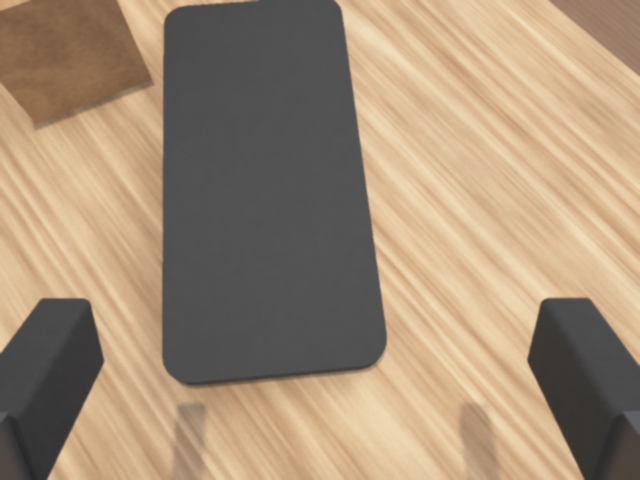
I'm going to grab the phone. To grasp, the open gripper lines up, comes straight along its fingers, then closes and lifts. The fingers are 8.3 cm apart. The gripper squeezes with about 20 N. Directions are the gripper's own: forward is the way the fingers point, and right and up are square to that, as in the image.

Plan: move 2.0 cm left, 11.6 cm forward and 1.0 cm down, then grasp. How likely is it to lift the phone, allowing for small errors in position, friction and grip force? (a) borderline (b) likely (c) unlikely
a
